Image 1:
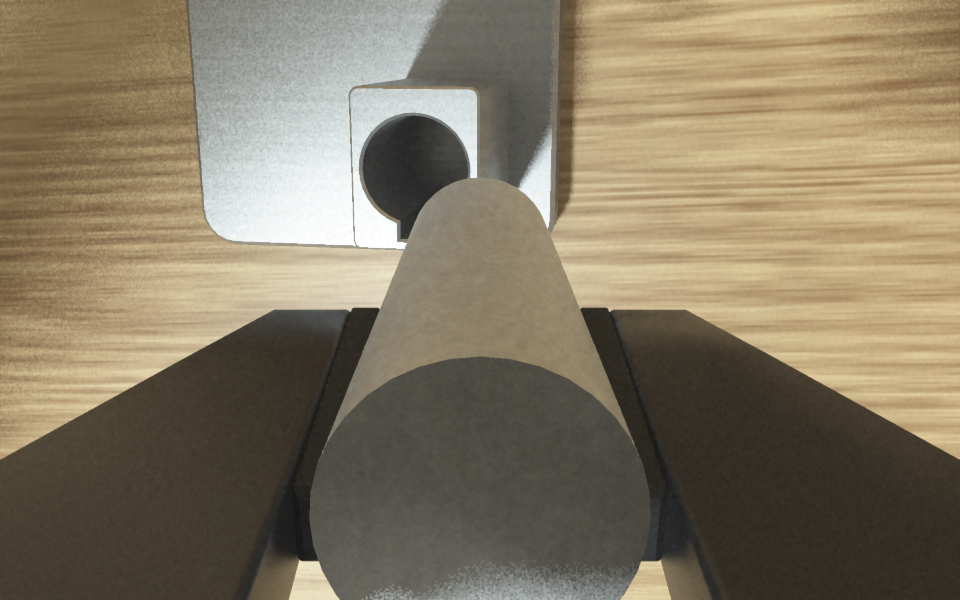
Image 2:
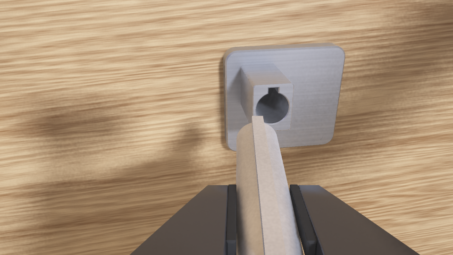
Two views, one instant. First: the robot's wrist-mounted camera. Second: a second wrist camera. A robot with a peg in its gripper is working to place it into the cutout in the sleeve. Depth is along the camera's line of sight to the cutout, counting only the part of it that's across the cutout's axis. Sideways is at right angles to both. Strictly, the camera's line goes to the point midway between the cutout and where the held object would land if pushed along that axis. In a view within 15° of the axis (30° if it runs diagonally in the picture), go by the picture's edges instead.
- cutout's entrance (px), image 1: (414, 170)
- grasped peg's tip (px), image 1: (480, 246)
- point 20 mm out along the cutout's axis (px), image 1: (381, 189)
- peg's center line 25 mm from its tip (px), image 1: (480, 301)
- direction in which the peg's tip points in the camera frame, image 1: [0.00, -0.25, 0.97]
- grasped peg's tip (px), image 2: (256, 140)
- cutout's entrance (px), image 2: (272, 108)
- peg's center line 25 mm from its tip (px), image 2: (261, 178)
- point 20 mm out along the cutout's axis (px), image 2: (283, 126)
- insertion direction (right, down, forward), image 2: [-0.12, -0.44, 0.89]
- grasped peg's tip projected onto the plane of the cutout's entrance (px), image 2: (241, 104)
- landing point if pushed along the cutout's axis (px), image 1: (516, 196)
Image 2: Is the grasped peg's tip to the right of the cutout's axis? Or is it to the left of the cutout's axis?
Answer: left
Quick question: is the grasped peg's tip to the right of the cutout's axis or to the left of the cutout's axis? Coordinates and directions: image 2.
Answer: left
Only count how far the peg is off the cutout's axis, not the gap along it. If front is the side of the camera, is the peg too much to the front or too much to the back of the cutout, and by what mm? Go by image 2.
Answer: Too much to the front, 11 mm.
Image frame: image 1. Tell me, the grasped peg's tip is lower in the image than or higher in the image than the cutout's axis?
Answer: lower
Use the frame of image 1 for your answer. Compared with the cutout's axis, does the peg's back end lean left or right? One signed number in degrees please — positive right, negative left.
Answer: 9
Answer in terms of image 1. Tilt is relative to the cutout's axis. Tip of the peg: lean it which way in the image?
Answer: Right
